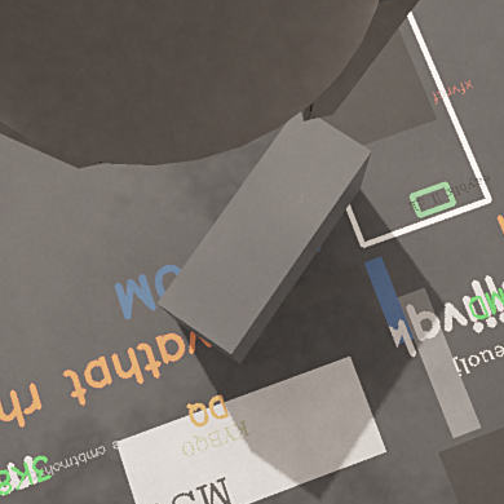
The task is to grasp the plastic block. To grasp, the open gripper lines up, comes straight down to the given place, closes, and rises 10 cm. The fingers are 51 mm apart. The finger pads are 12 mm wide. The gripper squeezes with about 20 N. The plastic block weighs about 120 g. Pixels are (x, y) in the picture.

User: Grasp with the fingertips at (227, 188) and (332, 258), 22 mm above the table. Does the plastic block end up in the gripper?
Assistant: Yes.
